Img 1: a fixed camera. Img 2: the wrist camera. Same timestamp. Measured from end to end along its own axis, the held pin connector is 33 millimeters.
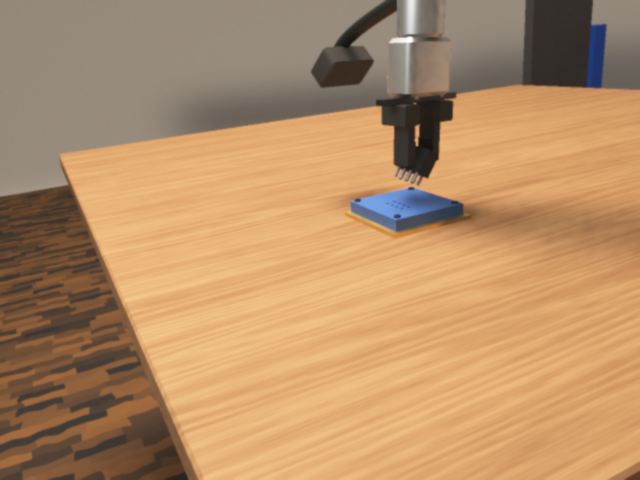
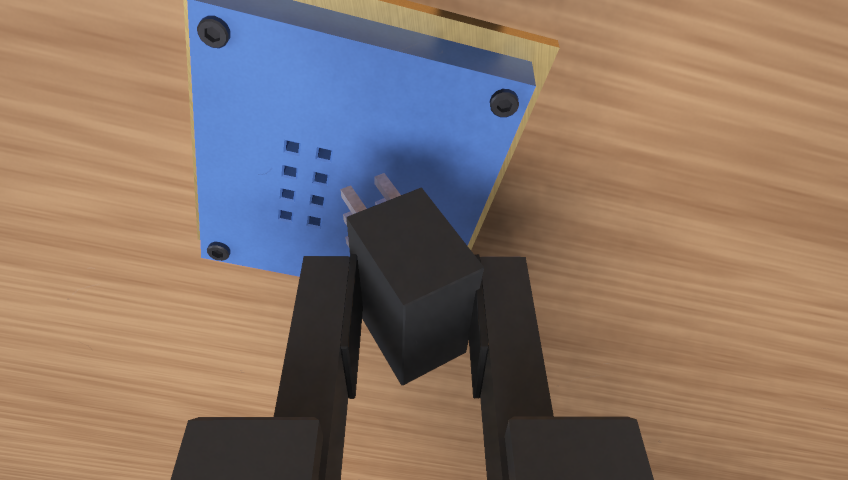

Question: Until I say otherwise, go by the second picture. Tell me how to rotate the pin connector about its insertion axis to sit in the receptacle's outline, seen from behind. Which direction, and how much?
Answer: Clockwise, 13 degrees
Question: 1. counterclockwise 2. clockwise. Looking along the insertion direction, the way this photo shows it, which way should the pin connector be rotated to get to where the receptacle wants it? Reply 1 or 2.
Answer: 2
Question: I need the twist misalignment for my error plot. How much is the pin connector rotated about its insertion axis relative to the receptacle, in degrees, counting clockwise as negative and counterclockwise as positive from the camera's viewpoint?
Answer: 13°
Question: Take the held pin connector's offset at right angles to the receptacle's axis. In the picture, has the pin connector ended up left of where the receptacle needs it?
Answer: No
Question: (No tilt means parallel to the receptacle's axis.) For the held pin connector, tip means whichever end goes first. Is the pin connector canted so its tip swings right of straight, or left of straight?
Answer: Left
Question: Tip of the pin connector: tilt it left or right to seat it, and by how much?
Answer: Right by 34°
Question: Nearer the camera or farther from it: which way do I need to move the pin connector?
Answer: Farther from it.
